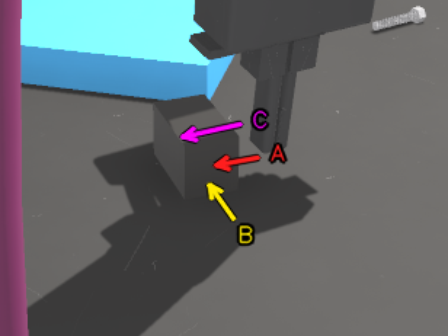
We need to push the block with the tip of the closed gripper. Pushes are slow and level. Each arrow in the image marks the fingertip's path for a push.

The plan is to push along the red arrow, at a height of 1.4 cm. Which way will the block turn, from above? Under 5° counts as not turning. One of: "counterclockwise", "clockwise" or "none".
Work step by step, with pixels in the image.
The push goes from (257, 157) to (216, 165).
In the image, it goes mostly left.
The center of mass is at (194, 145). Projected to the push's height, it's at (194, 153).
The push's line passes below the center of mass.
Pushing left, below the center of mass, turns it clockwise.
Answer: clockwise
